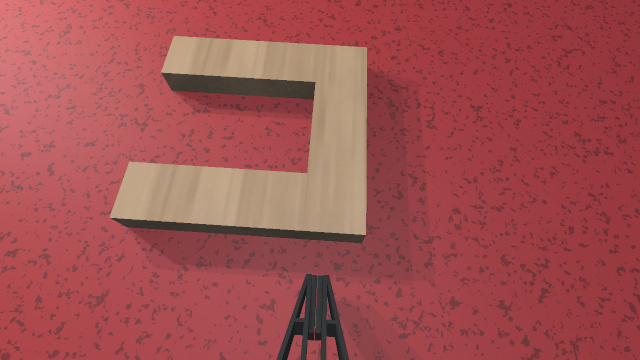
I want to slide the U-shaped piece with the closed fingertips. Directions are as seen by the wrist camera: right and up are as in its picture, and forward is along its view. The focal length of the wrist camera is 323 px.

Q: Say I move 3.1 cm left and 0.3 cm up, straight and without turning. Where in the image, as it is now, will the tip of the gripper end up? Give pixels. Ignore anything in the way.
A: [240, 272]

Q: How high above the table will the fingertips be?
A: 0.7 cm

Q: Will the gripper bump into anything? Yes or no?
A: No

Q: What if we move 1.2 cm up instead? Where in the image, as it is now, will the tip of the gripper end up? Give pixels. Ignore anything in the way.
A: [317, 249]

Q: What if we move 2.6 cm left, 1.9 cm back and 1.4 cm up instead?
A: [242, 255]
